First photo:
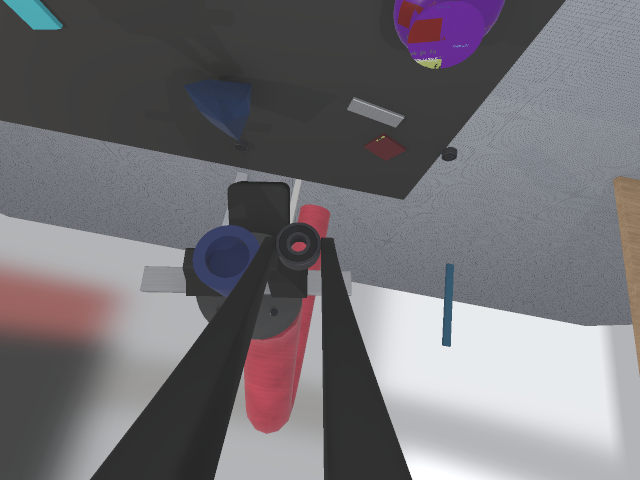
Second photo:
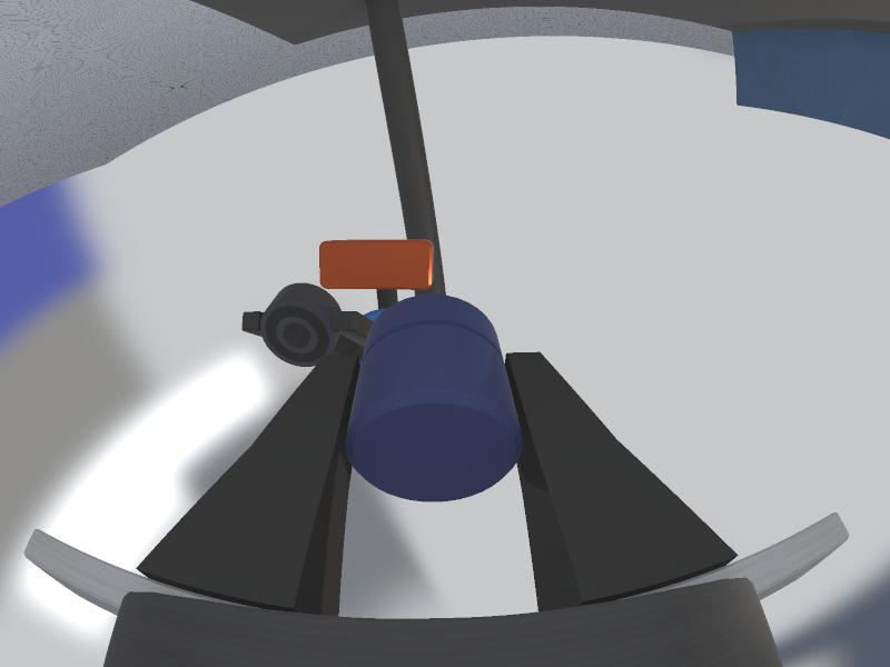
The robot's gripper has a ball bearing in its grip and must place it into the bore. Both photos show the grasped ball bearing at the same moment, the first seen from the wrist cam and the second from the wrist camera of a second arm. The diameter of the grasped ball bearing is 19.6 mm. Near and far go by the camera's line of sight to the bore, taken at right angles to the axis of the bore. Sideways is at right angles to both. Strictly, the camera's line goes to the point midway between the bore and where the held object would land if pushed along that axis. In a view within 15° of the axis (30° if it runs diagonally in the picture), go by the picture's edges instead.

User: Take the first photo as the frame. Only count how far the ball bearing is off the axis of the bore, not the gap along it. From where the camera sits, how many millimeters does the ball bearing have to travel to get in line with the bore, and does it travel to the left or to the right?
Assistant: 31 mm, to the left

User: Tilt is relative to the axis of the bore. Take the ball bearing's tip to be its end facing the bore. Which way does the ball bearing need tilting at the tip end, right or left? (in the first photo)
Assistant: Left

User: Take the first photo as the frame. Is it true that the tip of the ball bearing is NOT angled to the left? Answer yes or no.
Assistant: yes

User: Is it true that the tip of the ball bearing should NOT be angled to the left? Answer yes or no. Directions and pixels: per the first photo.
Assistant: no
